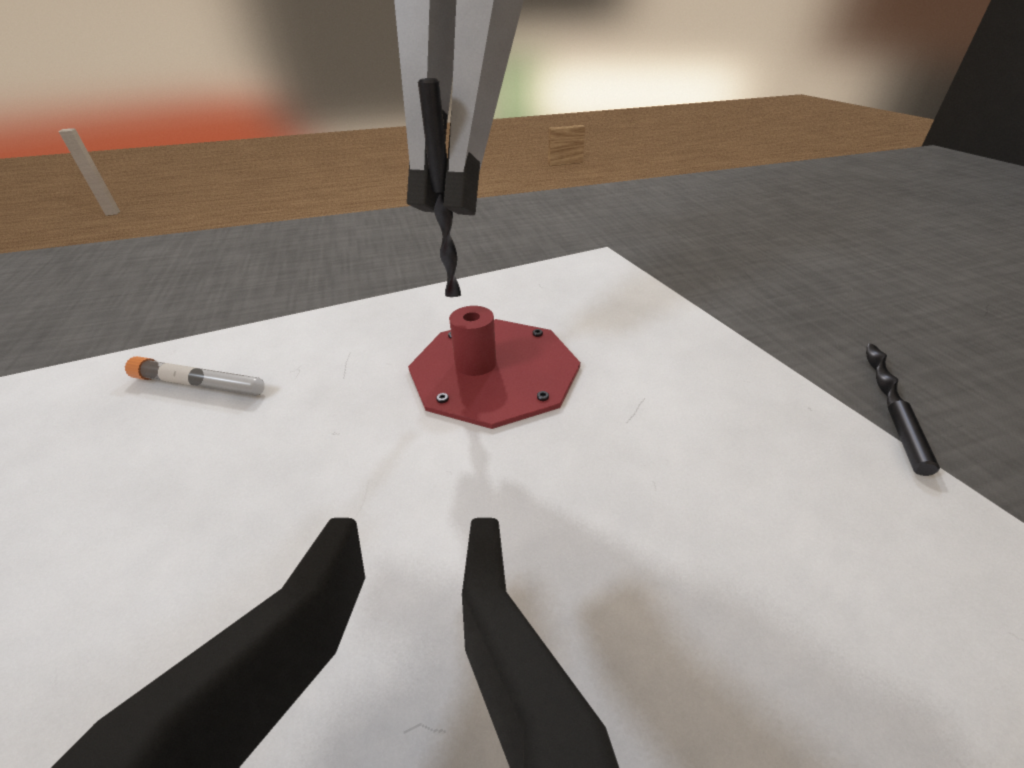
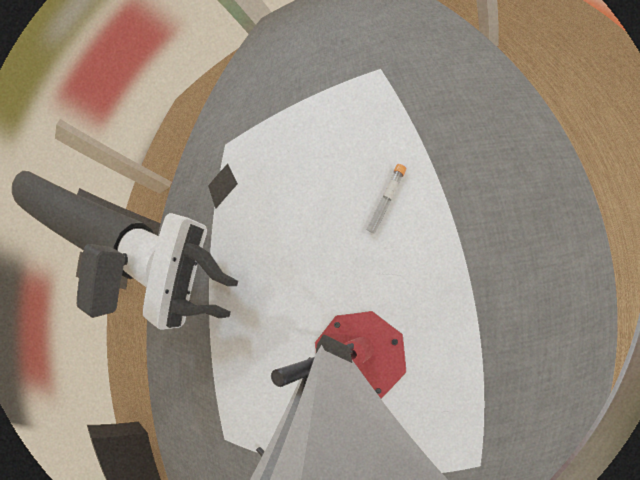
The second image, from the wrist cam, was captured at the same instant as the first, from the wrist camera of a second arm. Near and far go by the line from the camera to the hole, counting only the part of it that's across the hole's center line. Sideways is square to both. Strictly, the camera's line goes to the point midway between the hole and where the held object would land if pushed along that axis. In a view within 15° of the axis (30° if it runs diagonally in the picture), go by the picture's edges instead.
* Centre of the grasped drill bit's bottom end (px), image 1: (453, 295)
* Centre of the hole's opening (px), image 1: (471, 316)
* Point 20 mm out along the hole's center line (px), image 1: (467, 273)
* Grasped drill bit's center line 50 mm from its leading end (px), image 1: (438, 169)
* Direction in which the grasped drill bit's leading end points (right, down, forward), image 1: [0.02, 0.78, 0.63]
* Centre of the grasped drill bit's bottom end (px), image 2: (351, 348)
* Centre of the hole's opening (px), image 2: (351, 354)
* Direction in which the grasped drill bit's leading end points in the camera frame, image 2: [0.43, 0.29, 0.85]
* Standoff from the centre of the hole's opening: 10 mm
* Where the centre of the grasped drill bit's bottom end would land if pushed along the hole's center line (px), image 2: (356, 345)
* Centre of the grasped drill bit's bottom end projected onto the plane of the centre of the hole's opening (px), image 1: (455, 315)
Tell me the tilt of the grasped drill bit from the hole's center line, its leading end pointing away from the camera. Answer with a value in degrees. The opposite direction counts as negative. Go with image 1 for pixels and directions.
0
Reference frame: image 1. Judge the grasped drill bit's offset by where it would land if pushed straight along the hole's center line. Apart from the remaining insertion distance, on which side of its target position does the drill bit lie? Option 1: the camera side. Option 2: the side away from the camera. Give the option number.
2
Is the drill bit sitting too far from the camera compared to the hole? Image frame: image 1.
Yes
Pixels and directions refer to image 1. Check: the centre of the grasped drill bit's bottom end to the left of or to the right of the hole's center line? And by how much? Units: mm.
Left, 7 mm
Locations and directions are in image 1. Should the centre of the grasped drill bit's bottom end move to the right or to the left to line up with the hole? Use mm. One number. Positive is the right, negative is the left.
+7
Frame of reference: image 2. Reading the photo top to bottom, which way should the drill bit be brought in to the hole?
Toward the bottom
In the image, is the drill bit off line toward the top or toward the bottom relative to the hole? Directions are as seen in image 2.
Toward the top
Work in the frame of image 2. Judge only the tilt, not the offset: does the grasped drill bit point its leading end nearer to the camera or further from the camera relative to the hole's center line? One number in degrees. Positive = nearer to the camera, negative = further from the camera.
0
